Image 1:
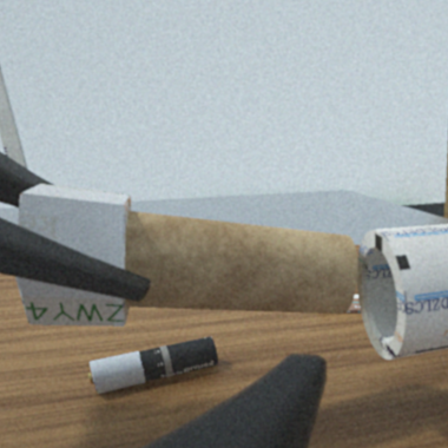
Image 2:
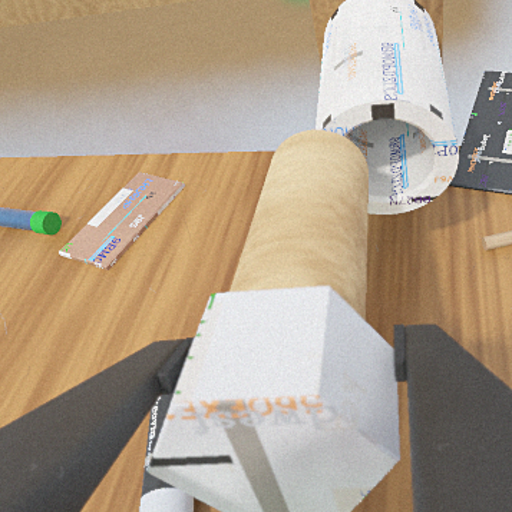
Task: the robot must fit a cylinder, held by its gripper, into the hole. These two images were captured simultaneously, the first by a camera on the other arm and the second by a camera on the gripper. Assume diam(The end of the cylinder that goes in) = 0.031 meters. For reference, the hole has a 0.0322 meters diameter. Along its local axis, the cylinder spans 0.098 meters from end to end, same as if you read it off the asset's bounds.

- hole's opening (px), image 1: (378,295)
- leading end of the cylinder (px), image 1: (343,274)
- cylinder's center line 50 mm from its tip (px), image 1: (206,264)
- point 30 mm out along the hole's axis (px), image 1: (295,306)
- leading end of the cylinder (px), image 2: (319,174)
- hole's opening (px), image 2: (385,163)
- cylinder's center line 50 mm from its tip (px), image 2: (302,280)
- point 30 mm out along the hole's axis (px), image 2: (388,230)
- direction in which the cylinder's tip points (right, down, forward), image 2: [0.00, -0.63, 0.78]
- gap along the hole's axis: 6.4 mm
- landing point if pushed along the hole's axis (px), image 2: (320,161)
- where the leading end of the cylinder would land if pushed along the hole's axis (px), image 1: (359,273)
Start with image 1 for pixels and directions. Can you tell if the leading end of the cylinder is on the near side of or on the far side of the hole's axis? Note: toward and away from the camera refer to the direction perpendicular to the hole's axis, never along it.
far side
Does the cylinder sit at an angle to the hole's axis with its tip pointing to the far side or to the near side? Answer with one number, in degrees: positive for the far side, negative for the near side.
3
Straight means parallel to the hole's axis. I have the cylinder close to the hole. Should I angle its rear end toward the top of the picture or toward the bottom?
Bottom
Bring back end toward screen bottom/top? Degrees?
Toward screen bottom, 10°
